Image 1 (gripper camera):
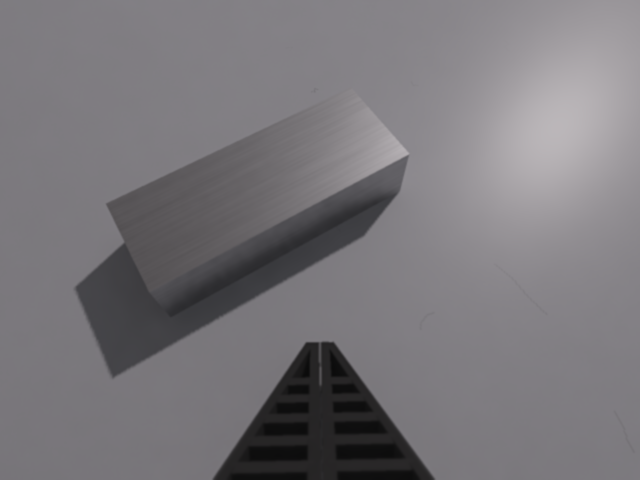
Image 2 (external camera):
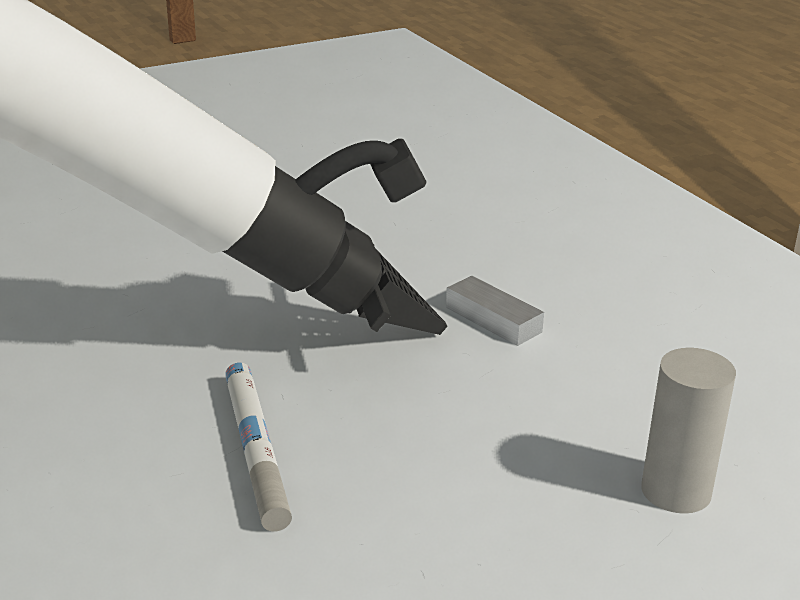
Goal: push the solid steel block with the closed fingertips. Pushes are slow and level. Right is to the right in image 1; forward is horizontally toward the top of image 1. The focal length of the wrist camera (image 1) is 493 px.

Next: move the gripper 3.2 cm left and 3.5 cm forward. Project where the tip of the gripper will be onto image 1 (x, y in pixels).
(193, 217)

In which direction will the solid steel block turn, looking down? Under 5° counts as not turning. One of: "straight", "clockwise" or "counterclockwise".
clockwise

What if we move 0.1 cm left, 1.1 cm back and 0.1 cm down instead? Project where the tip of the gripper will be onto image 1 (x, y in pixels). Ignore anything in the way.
(315, 412)

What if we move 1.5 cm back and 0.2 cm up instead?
(320, 433)

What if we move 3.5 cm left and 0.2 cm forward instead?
(158, 348)
